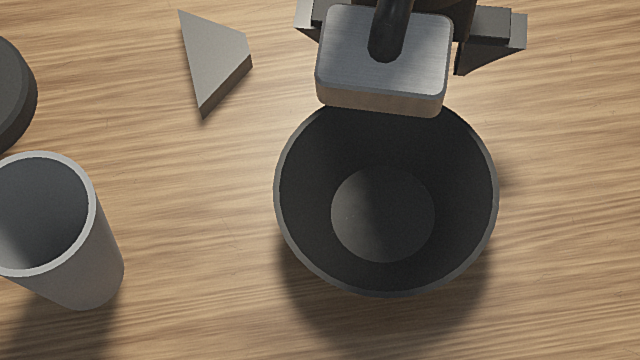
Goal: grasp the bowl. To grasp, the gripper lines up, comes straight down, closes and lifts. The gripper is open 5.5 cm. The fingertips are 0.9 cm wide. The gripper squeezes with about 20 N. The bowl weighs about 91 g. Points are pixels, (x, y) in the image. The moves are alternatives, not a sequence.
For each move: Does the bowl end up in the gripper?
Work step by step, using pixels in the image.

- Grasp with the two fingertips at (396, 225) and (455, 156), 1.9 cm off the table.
Way in: a finger hits the bowl at (471, 137).
Answer: No

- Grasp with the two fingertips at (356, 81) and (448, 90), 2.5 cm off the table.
Way in: clear.
Between the pads: nothing. They close 0.8 cm to the side of it.
Answer: No
